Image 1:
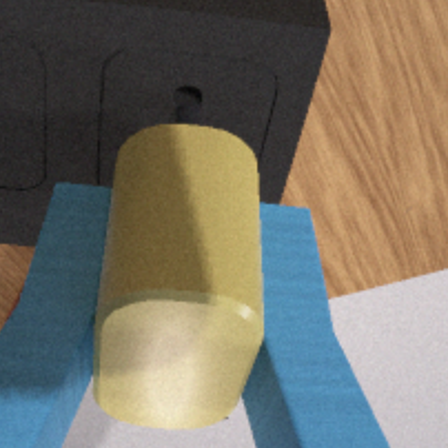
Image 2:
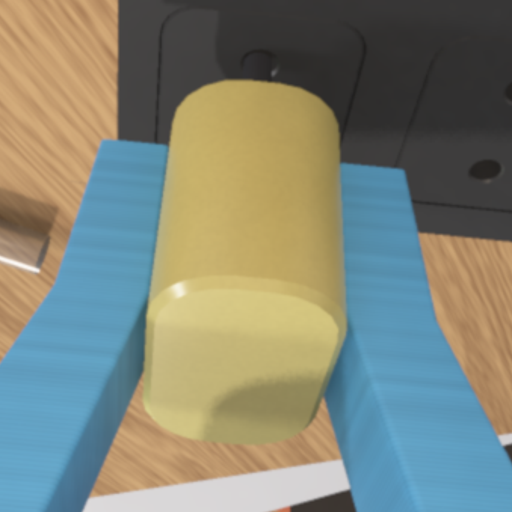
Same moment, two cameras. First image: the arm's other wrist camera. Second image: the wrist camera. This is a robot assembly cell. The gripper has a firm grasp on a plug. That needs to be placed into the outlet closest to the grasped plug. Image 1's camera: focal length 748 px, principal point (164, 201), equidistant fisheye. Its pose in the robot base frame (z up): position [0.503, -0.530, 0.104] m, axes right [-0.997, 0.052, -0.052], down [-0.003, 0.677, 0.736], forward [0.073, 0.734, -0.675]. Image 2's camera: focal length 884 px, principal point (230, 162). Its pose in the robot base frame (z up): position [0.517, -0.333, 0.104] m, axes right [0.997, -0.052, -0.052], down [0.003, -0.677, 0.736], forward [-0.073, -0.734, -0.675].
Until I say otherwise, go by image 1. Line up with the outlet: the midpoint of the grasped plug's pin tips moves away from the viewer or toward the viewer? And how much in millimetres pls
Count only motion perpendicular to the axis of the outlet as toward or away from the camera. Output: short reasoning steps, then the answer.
Image 1: tip at (183, 146), outlet at (181, 136)
Image 2: tip at (251, 105), outlet at (253, 107)
Let g be the gap along the axis, d the offset away from image 1's camera, and s the offset to the right in image 1
s ≈ 0.3 mm
In image 1 it looks 1.9 mm out along the axis: 0.68 g + 0.74 d = 1.9
In image 2 it looks -0.4 mm out along the axis: 0.69 g - 0.72 d = -0.4
Solving: g = 1.1 mm, d = 1.6 mm
Answer: 1.6 mm toward
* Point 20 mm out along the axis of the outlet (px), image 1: (177, 215)
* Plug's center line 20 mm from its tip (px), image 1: (179, 226)
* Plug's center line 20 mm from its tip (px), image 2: (246, 199)
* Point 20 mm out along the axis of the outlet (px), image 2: (248, 200)
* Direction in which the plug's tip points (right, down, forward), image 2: [0.05, -0.74, 0.67]
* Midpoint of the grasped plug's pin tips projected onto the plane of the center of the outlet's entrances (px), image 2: (251, 100)
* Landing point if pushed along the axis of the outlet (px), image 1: (183, 142)
